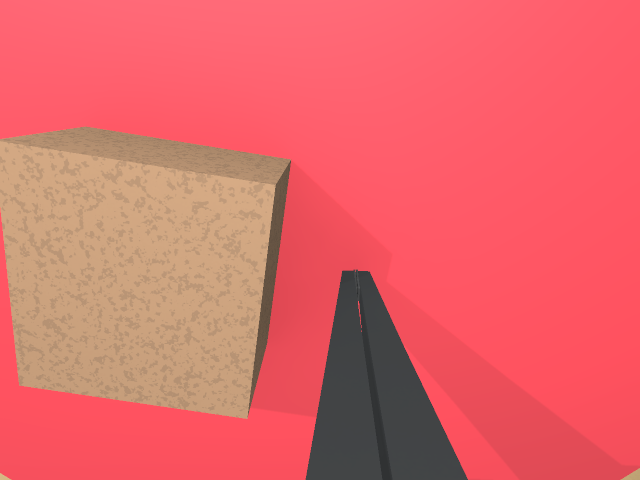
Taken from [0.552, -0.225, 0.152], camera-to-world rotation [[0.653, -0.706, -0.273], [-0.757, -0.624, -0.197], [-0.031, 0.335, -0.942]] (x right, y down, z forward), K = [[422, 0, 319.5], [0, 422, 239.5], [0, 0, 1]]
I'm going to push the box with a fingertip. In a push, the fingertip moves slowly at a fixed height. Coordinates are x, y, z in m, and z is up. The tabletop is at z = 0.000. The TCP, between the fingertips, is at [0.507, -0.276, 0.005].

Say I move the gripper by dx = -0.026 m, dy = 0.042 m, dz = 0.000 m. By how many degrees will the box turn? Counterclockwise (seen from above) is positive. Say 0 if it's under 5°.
0
